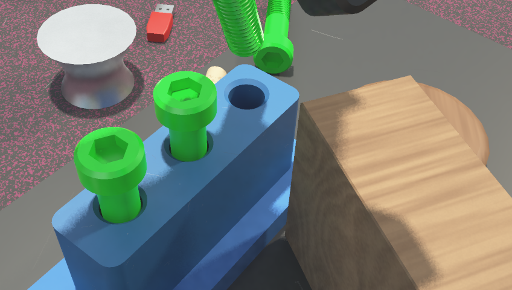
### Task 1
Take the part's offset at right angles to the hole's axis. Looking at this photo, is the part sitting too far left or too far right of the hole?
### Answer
It's sitting too far left.

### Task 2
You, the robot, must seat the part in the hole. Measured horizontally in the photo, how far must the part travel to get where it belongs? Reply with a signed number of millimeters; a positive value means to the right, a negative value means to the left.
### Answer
+0.9 mm

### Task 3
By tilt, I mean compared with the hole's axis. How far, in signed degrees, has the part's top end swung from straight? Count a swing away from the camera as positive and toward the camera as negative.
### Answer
-19°

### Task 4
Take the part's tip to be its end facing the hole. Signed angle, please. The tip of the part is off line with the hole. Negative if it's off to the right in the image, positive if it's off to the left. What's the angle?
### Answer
-10°

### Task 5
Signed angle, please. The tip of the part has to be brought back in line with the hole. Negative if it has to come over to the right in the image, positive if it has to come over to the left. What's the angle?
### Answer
10°

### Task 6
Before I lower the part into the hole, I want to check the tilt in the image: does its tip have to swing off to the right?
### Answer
No

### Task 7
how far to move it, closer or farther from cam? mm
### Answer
farther, 1.4 mm

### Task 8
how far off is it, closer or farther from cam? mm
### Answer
closer, 1.4 mm
